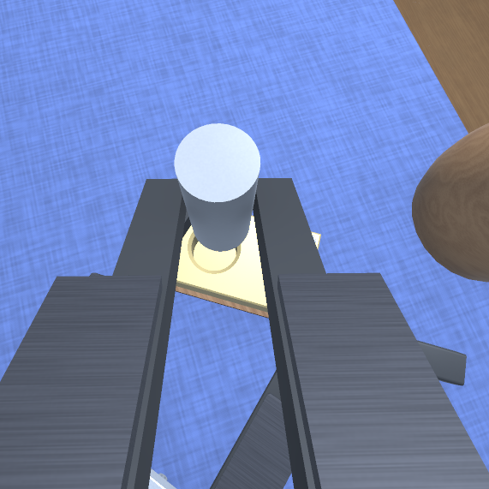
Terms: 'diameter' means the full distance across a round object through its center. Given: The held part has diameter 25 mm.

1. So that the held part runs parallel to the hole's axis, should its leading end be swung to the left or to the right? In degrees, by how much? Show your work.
Leading end at (221, 223)
50 mm back along its center line: (218, 181)
If it were straight, that would be at (221, 183)
The difference has a component of 2.7 px to the left
At about 3.09 px/mm, that's 2.7 / 3.09 = 0.9 mm
Its top leans asin(0.9 / 50) = 1° that way, so its leading end points to the right
Final answer: left, 1 degree
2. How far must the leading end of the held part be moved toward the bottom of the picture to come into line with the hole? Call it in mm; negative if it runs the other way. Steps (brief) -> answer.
Leading end at (221, 223), hole at (214, 246)
Gap along the axis ≈ 52.9 mm
Pushed straight in, it lands at (220, 248)
Its miss has a component of 1.2 px toward the bottom of the picture
Scale that way ≈ 1.78 px/mm
Offset = 1.2 / 1.78 = 0.7 mm
Final answer: -0.7
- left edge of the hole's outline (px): (191, 246)
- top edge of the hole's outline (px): (214, 224)
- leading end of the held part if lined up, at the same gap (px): (212, 221)
